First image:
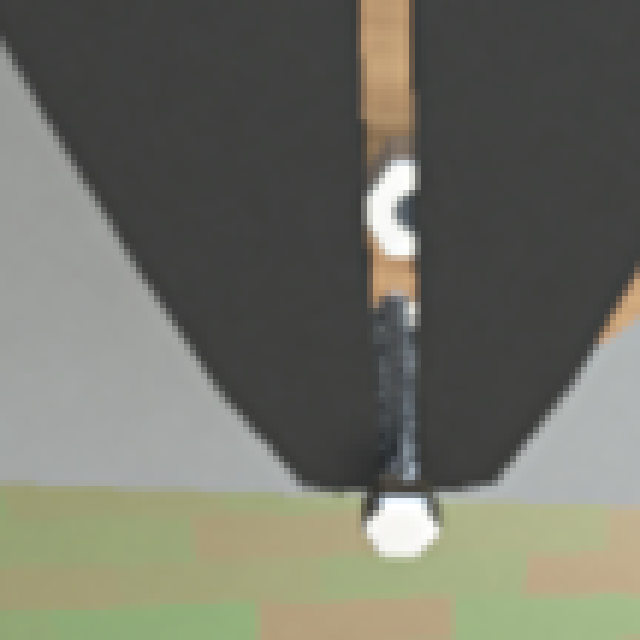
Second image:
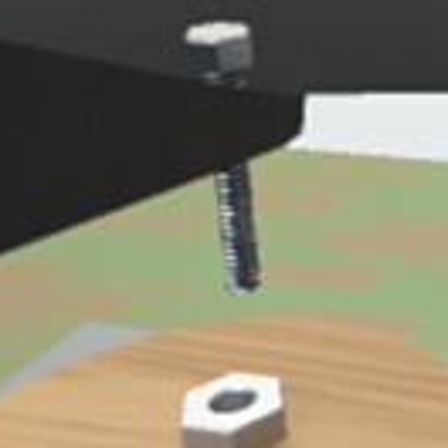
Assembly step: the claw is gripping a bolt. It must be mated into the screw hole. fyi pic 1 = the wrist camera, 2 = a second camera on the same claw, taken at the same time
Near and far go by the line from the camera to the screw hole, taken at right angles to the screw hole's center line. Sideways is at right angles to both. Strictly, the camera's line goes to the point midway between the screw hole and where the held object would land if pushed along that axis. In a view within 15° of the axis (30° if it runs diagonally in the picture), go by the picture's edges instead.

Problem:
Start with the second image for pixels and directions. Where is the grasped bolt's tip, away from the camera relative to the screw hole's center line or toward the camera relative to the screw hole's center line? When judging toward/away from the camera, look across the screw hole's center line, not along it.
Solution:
toward

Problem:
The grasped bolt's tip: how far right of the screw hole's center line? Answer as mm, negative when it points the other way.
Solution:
+2.5

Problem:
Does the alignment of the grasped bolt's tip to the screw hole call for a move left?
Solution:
yes
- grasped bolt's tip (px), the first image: [394, 307]
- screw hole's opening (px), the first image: [421, 212]
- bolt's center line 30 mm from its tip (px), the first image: [400, 513]
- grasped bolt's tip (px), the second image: [244, 287]
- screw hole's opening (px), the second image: [232, 400]
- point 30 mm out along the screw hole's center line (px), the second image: [208, 183]
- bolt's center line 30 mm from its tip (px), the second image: [219, 50]
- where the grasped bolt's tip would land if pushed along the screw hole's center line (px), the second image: [256, 403]
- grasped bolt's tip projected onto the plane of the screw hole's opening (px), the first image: [391, 210]

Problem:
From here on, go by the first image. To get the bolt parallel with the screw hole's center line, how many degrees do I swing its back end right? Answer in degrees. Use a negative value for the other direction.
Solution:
0
